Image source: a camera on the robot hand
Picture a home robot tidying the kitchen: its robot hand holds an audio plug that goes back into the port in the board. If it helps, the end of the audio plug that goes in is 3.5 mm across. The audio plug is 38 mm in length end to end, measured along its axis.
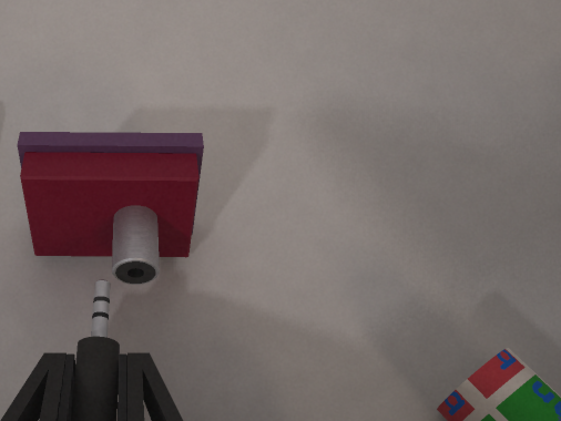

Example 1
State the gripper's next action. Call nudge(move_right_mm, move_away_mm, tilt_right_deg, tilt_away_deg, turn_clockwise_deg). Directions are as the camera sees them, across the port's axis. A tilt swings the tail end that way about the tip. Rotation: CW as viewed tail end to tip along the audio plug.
nudge(7.4, 0.6, 1, -4, 0)
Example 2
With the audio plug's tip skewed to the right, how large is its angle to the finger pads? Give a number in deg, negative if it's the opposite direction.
2
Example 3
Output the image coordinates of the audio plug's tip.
(102, 281)
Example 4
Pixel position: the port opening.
(135, 272)
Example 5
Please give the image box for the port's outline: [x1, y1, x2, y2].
[127, 268, 144, 277]
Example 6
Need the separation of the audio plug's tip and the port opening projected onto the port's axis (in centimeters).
0.29
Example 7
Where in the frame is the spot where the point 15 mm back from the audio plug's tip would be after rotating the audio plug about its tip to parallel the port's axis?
(99, 348)
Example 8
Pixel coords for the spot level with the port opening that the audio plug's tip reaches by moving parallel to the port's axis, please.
(103, 270)
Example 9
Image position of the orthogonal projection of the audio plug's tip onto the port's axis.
(135, 284)
